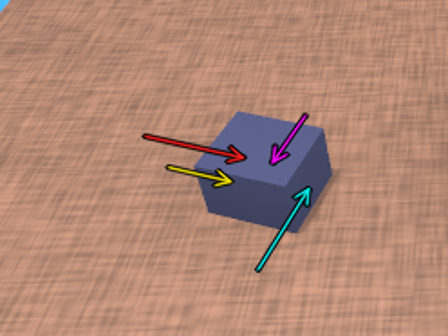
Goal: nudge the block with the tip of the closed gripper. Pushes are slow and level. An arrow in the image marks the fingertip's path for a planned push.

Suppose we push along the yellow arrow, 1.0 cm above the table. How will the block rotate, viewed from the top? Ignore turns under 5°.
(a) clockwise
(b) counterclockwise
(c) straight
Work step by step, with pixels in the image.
The push goes from [168, 167] to [230, 181].
In the image, it goes mostly right.
The center of mass is at [266, 170]. Projected to the push's height, it's at [267, 174].
The push's line passes below the center of mass.
Pushing right, below the center of mass, turns it counterclockwise.
Answer: b
